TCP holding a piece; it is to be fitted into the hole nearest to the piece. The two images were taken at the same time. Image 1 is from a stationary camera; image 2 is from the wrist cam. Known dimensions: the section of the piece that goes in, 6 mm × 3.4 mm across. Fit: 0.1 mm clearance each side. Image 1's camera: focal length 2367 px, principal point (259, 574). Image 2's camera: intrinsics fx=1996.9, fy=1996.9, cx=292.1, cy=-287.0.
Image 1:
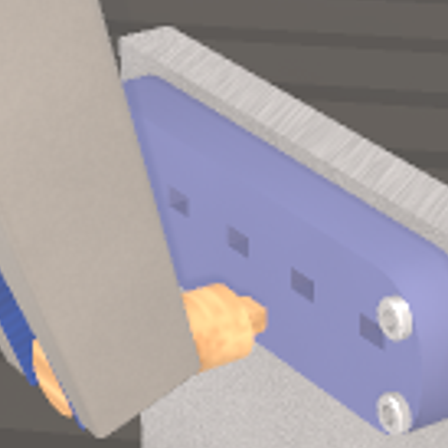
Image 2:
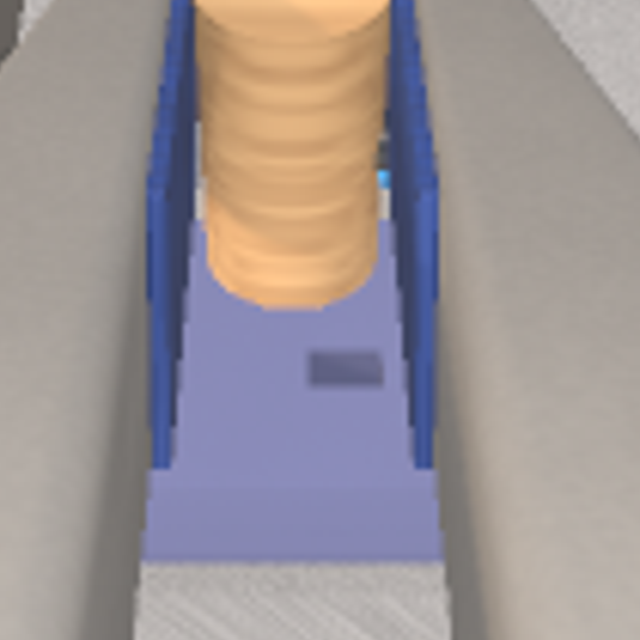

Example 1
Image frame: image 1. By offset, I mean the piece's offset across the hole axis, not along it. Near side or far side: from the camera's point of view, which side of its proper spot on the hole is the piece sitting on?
Near side
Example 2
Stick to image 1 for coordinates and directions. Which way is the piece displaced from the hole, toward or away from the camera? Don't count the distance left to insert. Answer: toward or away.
toward
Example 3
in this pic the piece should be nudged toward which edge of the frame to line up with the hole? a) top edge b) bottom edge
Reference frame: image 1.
a
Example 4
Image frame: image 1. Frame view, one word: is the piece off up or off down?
down
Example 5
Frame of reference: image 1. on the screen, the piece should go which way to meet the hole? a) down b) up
b
